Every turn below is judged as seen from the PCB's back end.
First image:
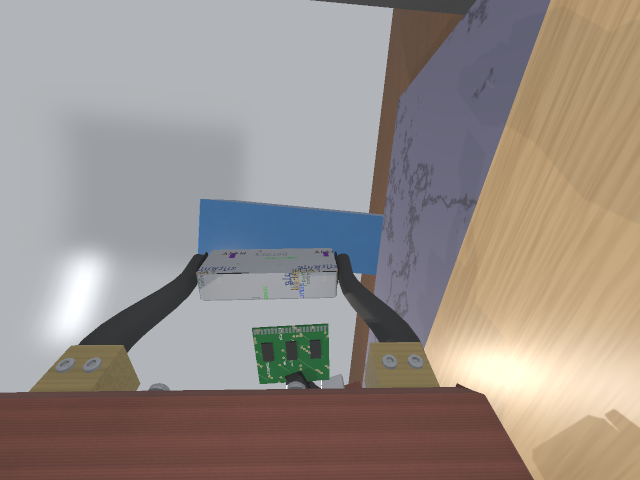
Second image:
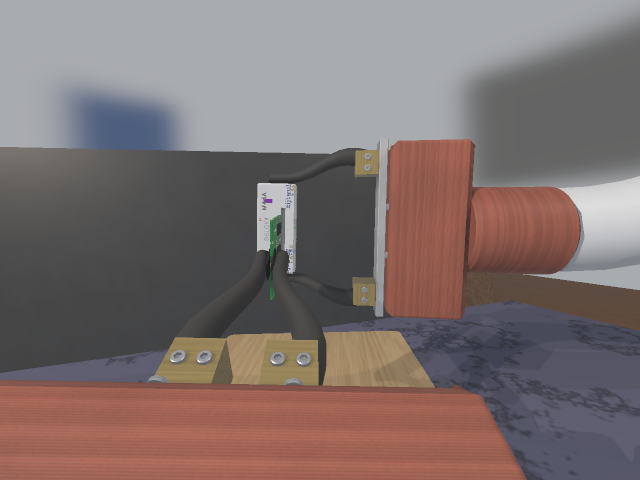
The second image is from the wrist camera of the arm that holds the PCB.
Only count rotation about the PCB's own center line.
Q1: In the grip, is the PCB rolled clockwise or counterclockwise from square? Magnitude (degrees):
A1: 0°
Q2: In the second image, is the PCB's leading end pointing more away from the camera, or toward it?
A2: Away
